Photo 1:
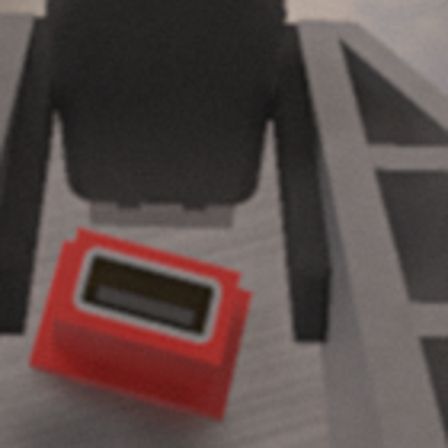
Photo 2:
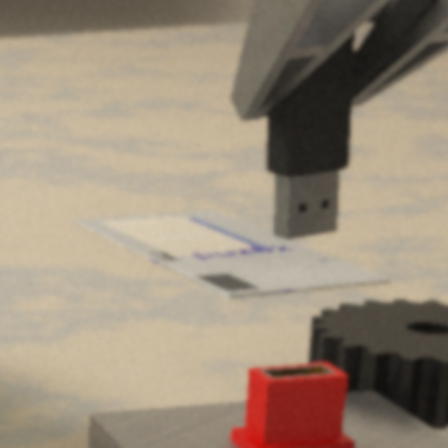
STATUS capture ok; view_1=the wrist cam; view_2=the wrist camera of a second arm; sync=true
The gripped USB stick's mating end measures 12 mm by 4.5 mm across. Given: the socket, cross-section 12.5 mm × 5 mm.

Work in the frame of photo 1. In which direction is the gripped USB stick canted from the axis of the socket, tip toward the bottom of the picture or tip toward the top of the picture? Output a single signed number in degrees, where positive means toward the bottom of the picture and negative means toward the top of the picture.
1
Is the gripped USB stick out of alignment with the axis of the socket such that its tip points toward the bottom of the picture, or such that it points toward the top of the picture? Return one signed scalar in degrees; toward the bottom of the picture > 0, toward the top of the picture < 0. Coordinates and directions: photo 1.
1
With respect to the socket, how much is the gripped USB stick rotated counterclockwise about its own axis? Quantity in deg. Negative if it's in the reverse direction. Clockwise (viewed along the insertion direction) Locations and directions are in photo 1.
13
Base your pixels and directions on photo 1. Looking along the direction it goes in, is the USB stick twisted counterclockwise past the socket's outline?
Yes.
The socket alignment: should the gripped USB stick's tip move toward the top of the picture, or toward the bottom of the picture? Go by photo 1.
down
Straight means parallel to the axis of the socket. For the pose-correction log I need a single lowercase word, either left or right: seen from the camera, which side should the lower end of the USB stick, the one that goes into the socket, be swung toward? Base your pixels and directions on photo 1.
left
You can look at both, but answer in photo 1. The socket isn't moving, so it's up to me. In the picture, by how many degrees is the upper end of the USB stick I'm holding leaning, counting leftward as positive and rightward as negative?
3°
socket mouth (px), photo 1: (147, 294)
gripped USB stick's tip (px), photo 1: (161, 202)
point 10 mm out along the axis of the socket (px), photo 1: (152, 267)
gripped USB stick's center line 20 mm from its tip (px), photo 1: (163, 117)
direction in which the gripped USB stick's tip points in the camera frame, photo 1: [0.01, 0.51, 0.86]
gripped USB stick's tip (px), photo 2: (305, 233)
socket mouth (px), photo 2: (297, 371)
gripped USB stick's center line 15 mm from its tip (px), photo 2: (308, 154)
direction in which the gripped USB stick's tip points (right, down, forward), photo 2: [0.04, 0.93, 0.37]
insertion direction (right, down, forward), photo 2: [-0.01, 0.93, 0.36]
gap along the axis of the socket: 27.1 mm
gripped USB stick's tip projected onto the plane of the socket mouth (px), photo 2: (294, 370)
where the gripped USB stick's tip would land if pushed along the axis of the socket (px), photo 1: (147, 285)
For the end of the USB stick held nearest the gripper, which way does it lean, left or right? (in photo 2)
left
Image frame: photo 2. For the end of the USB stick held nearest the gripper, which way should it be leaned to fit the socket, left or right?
right
